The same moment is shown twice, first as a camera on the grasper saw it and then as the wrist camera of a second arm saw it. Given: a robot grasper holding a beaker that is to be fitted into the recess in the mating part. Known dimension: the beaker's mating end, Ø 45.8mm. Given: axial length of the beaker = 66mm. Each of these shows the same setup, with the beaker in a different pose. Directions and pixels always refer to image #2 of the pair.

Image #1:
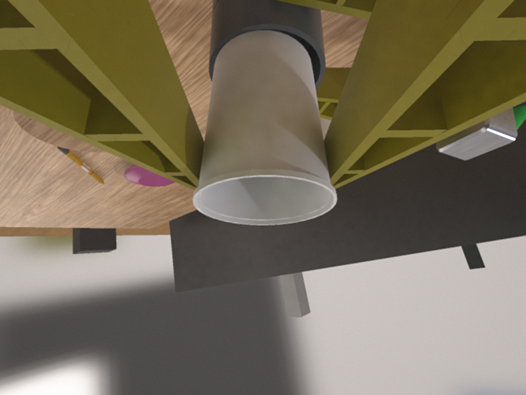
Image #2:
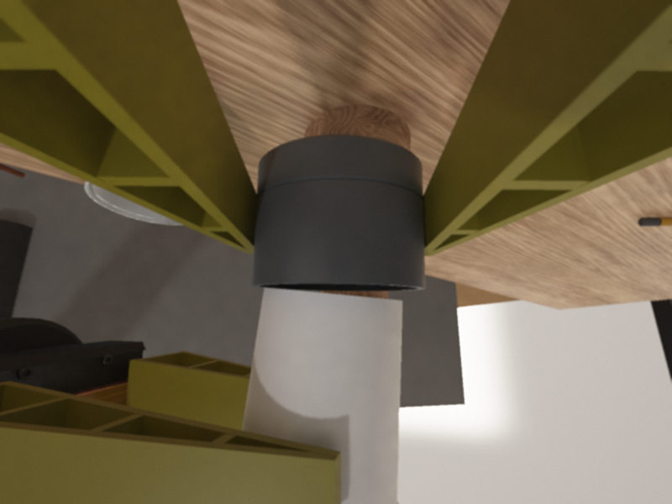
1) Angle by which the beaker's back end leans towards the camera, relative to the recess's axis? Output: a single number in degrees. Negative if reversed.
-1
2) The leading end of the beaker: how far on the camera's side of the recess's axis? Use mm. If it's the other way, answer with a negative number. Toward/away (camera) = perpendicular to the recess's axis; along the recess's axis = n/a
-2.6
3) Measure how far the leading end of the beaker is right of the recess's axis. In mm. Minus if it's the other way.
-1.7
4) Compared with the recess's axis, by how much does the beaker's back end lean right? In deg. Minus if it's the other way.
-4
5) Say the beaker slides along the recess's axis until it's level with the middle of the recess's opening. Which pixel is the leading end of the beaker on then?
(333, 288)

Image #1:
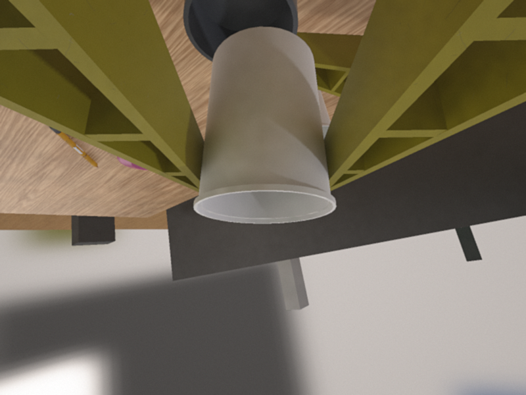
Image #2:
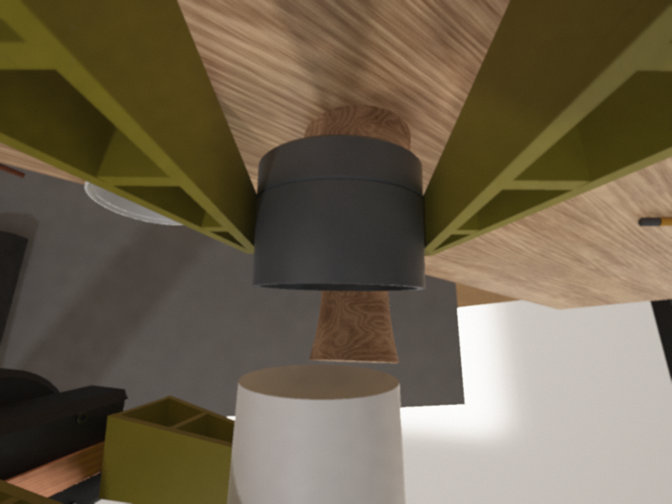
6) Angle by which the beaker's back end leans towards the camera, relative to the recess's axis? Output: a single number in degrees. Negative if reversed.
0
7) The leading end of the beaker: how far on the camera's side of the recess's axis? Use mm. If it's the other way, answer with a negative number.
9.3
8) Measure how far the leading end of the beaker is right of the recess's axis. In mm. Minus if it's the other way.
-5.4
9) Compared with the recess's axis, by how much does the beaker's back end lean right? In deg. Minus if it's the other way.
0
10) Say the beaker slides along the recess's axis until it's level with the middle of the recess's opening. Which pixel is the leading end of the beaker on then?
(321, 286)

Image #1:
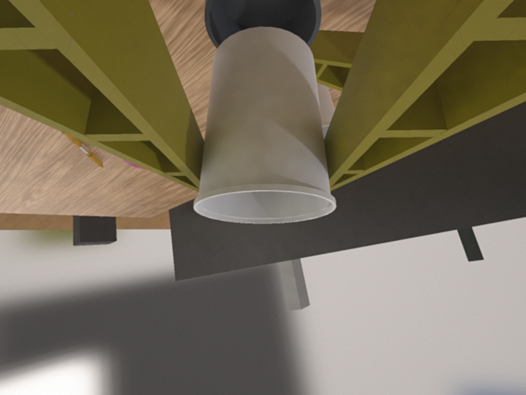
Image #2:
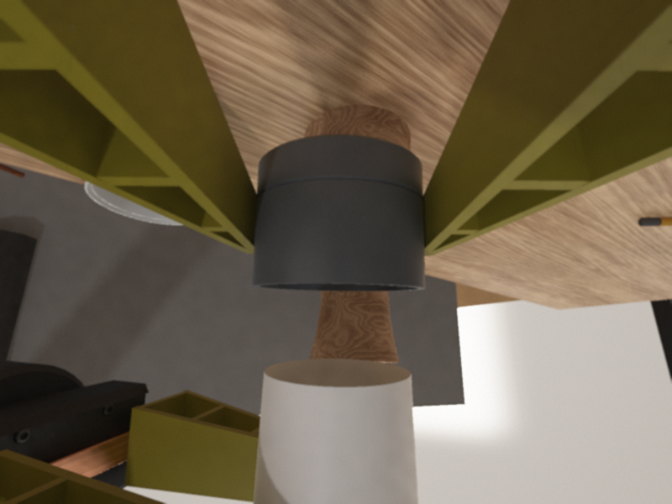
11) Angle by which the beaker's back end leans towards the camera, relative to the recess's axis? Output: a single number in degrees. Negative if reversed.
0
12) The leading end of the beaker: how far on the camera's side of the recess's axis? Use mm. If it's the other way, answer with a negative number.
0.0
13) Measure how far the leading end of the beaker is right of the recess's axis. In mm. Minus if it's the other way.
0.0
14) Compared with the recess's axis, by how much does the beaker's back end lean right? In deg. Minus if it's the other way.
0
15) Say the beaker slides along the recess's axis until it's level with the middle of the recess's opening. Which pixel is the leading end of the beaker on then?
(338, 288)
